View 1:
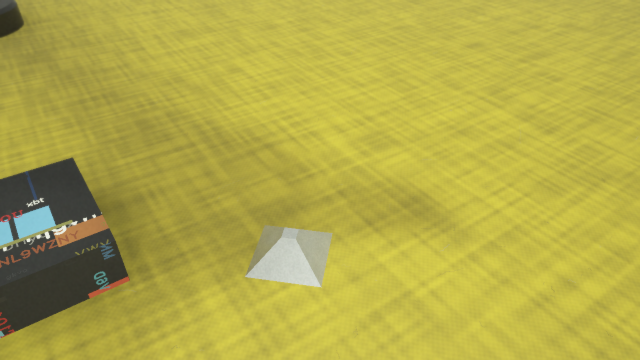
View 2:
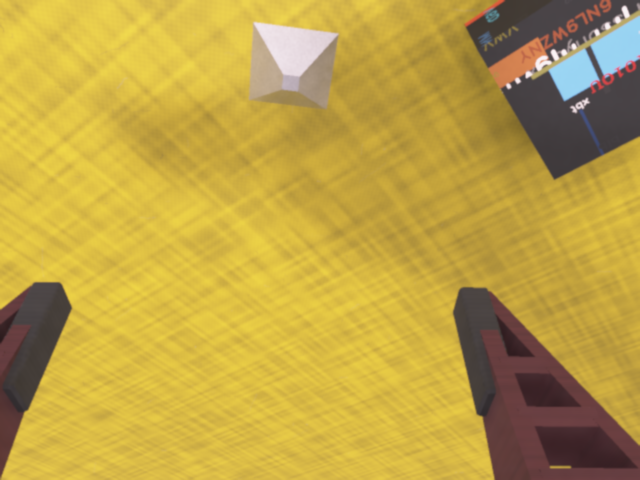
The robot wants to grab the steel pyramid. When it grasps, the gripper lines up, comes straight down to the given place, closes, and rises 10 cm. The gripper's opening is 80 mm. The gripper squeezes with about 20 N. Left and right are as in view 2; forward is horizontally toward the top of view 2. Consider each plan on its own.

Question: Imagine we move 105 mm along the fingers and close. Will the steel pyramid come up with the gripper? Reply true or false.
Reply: false

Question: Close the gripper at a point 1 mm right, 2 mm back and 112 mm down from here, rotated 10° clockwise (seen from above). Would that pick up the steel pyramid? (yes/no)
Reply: no

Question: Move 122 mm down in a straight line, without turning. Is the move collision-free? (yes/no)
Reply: no
